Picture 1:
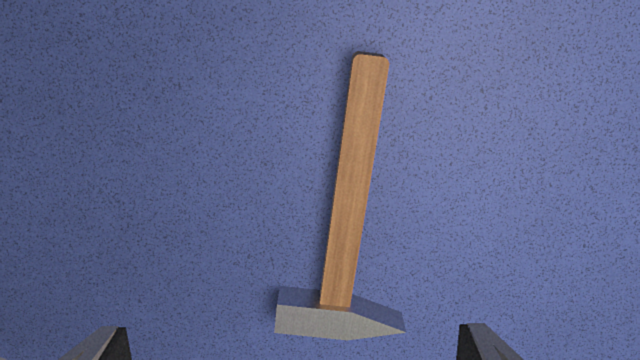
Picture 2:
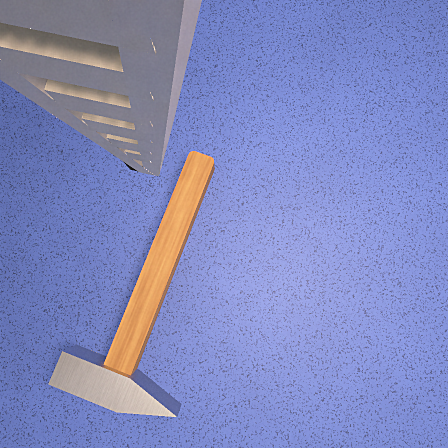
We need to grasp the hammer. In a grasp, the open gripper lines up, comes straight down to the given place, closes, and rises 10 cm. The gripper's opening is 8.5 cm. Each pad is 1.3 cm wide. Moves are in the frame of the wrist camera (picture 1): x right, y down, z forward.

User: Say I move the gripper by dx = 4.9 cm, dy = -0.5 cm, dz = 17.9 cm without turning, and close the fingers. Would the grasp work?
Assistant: Yes.
